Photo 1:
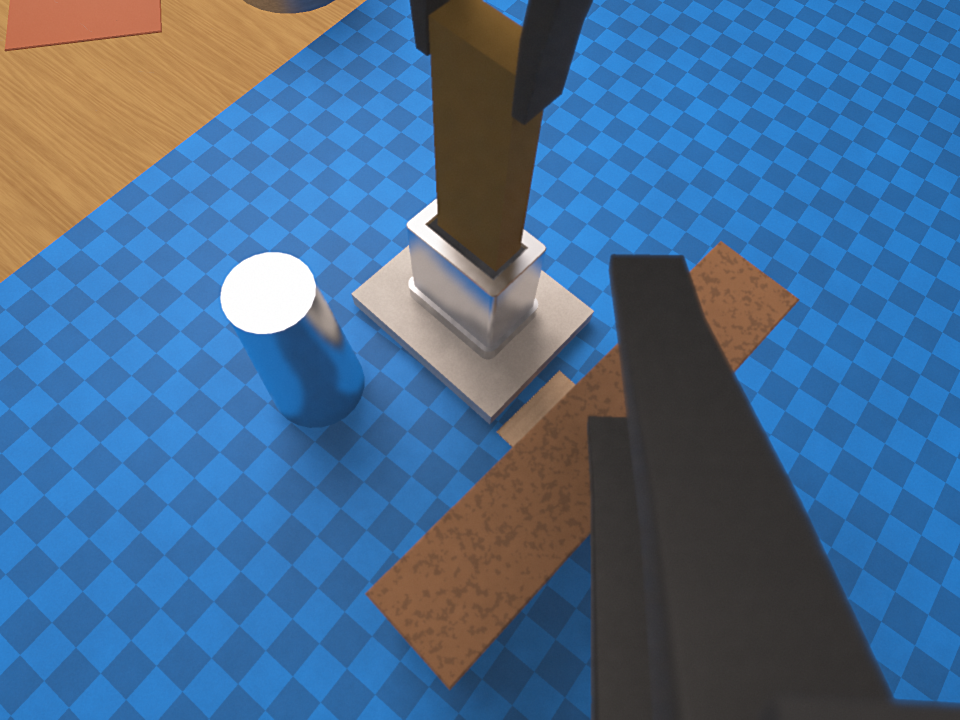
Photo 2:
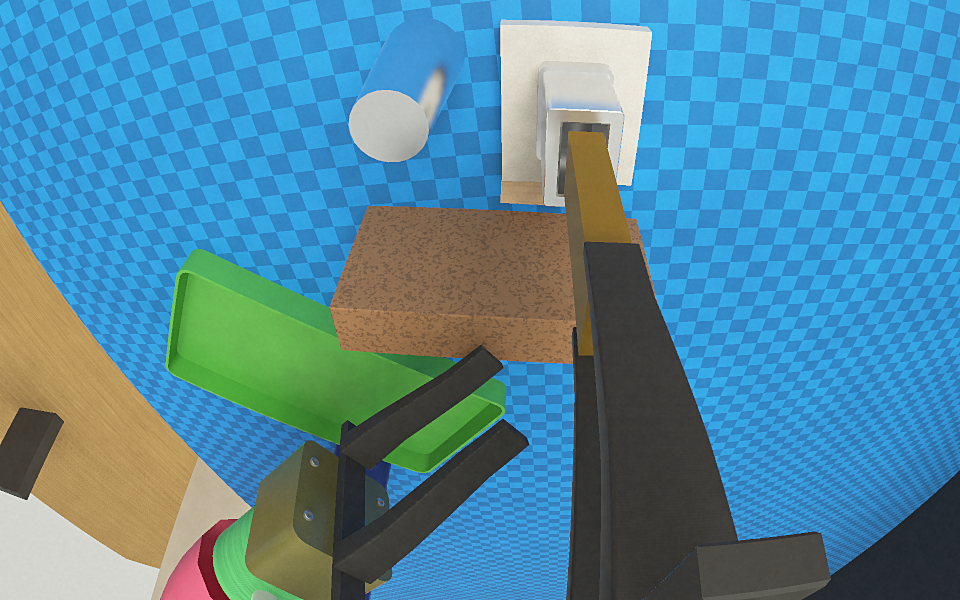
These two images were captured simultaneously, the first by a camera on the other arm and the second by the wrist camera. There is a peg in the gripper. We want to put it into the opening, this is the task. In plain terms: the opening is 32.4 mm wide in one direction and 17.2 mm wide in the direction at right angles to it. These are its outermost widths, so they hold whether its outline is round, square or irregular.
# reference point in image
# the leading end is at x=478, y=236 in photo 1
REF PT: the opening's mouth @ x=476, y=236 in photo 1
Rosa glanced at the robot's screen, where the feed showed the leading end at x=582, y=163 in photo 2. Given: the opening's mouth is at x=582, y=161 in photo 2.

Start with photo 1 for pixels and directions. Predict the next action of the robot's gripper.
It's lined up and straight, so guide it straight in.
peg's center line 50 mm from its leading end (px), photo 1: x=484, y=135
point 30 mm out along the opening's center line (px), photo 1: x=478, y=180
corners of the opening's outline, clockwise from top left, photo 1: x=427, y=224, x=459, y=196, x=525, y=247, x=493, y=277
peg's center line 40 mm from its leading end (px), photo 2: x=593, y=224
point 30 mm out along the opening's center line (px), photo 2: x=589, y=204
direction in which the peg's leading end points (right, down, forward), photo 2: [0.07, -0.71, 0.71]
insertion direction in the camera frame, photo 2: [0.07, -0.70, 0.71]
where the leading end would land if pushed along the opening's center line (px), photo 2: x=582, y=163
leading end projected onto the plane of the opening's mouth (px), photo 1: x=478, y=237

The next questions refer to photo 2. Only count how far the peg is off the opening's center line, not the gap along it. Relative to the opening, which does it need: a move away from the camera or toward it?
toward

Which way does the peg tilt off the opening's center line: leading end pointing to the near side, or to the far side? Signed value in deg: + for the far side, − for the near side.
0

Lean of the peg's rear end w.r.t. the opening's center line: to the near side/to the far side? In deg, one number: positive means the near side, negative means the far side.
0

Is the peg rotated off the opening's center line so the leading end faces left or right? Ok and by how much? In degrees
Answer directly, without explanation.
0°
